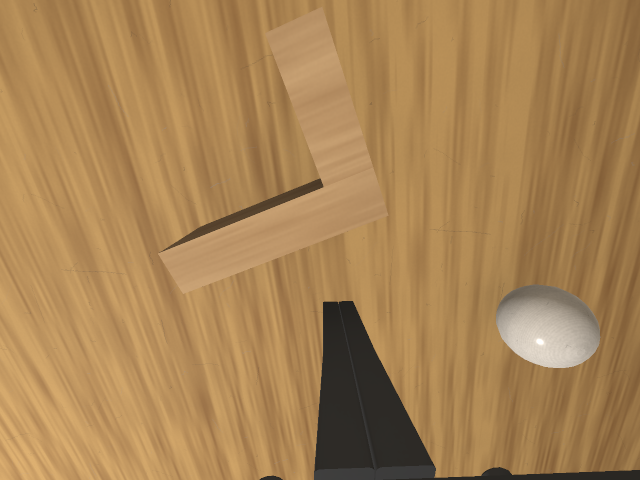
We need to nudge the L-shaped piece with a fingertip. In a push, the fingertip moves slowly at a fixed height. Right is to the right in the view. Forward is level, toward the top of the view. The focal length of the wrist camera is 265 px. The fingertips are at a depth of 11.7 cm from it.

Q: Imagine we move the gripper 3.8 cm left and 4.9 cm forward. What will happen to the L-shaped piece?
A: It slides, and turns clockwise by about 35° (seen from above).

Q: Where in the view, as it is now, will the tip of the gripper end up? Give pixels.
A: [240, 207]

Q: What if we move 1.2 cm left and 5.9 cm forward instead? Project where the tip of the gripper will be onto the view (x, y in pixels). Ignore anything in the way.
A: [307, 181]
